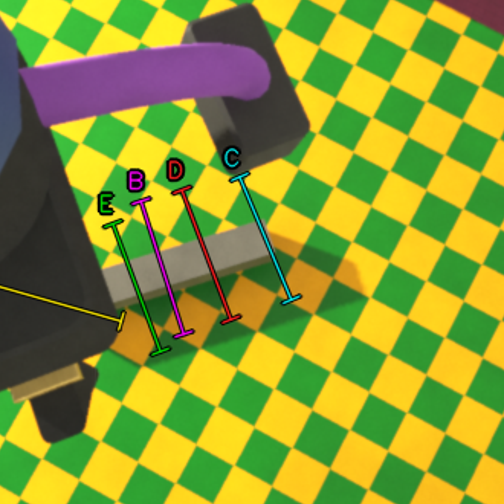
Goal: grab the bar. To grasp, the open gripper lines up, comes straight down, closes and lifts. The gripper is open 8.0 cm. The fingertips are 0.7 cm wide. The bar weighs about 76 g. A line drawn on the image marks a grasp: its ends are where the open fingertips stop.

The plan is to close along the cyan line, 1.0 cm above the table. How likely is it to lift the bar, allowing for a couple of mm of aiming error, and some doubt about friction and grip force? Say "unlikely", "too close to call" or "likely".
likely
